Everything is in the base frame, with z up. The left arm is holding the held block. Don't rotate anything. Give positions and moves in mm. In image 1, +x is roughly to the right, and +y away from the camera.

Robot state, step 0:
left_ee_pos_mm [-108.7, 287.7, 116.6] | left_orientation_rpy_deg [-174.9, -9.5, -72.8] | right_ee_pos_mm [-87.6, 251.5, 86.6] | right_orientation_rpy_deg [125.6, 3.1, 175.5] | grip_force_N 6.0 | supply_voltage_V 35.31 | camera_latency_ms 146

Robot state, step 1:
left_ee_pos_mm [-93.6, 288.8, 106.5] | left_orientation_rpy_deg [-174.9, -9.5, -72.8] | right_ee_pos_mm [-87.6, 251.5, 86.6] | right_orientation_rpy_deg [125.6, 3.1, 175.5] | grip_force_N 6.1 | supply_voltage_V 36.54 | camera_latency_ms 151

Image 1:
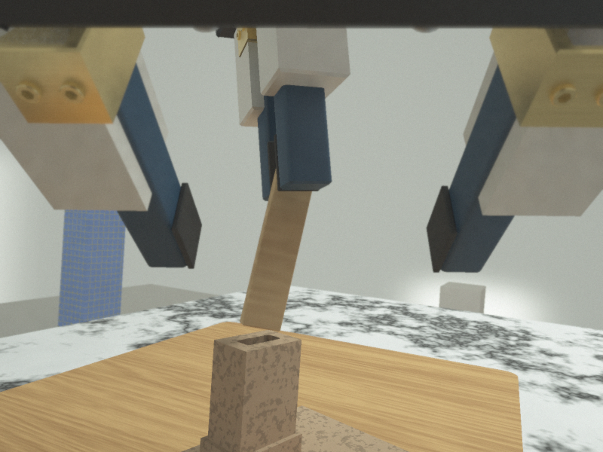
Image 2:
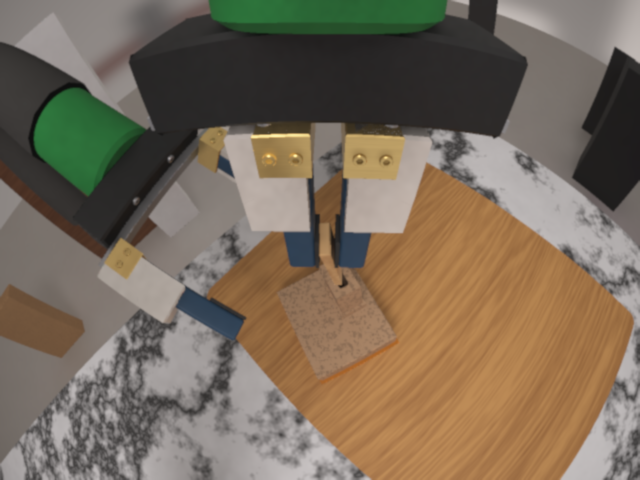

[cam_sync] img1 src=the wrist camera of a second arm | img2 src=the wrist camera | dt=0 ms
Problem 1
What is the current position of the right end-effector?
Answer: [-87.6, 251.5, 86.6]

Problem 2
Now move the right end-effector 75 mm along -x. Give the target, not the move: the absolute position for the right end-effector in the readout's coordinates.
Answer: [-162.6, 251.5, 86.6]
